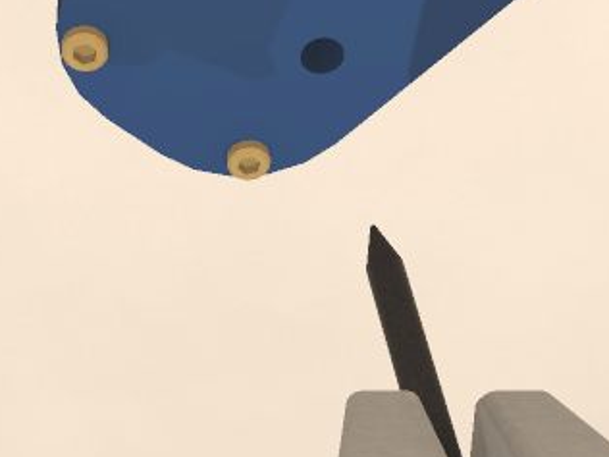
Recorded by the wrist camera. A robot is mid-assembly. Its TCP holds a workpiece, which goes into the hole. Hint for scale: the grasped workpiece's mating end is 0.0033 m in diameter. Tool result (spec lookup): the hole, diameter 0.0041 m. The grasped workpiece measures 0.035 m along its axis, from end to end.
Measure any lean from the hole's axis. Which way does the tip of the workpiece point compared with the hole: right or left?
Left
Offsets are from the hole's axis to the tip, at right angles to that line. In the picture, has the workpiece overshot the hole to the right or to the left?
It has overshot to the right.
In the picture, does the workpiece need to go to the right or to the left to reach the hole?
It needs to go to the left.
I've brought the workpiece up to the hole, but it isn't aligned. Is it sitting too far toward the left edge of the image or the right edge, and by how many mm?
The right edge, 2.8 mm
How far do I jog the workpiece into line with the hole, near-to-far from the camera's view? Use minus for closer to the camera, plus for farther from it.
-5.5 mm
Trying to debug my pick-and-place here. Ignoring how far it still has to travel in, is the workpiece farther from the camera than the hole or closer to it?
Farther
